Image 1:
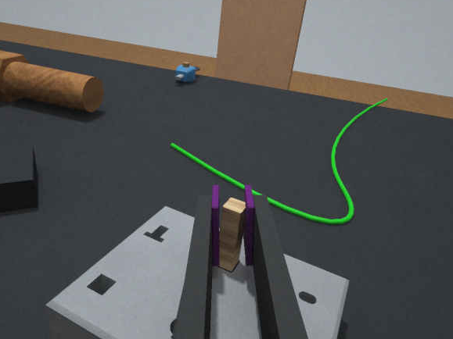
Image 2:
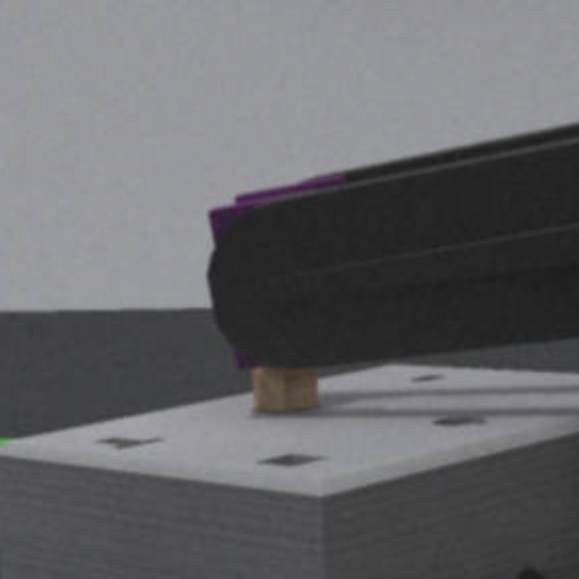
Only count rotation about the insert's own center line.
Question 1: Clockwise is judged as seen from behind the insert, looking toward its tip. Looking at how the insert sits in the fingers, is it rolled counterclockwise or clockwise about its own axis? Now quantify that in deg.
clockwise, 27 degrees

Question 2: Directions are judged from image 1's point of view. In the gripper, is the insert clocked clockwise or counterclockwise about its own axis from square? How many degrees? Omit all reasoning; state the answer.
clockwise, 27 degrees

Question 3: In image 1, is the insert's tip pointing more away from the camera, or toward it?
away

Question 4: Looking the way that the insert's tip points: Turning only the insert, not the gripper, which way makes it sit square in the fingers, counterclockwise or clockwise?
counterclockwise

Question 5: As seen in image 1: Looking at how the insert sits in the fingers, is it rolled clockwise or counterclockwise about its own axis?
clockwise
